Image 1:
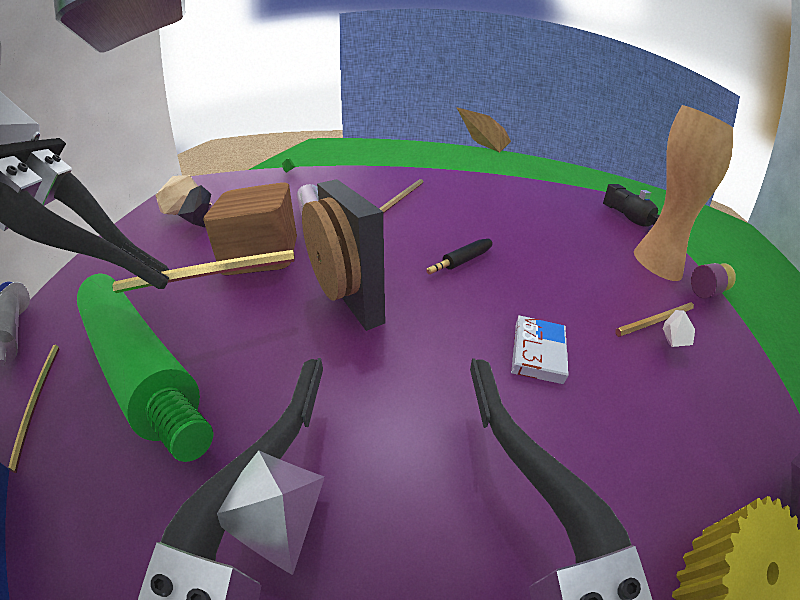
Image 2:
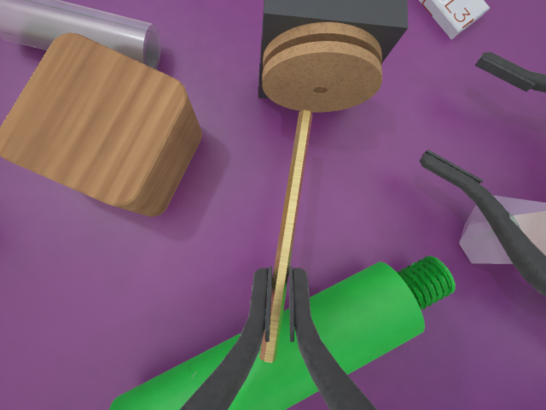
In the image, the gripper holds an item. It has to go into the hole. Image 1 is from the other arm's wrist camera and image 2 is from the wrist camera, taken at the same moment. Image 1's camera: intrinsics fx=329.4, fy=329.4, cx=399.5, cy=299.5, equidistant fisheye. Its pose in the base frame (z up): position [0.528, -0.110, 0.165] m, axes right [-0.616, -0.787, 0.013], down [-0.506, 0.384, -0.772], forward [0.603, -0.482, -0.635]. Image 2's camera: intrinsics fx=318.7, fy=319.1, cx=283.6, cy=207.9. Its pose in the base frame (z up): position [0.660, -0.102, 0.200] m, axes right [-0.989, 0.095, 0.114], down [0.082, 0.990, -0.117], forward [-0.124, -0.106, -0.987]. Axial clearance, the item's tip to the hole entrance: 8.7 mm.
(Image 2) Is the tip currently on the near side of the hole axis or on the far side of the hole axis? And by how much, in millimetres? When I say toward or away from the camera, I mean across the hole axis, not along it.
2.0 mm to the near side
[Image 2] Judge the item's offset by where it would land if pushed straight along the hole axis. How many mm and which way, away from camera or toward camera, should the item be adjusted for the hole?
2.0 mm away from the camera.
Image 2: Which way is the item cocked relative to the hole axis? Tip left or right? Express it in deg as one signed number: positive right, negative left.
7.1
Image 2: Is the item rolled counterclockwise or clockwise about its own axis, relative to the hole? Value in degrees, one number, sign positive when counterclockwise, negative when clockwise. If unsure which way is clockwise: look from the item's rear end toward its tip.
-1.8
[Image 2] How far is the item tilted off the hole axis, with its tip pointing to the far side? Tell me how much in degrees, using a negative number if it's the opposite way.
7.2
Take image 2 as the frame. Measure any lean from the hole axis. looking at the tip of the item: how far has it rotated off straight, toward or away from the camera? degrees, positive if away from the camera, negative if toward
+7.2°
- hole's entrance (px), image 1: (319, 257)
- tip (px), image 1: (294, 255)
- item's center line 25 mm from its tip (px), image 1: (231, 265)
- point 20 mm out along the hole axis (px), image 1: (270, 272)
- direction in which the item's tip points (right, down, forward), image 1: [0.92, -0.16, 0.37]
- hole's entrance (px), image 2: (320, 90)
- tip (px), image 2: (305, 112)
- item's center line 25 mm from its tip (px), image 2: (294, 183)
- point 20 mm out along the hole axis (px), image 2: (320, 147)
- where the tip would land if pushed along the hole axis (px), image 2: (306, 88)
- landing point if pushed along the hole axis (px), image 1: (314, 249)
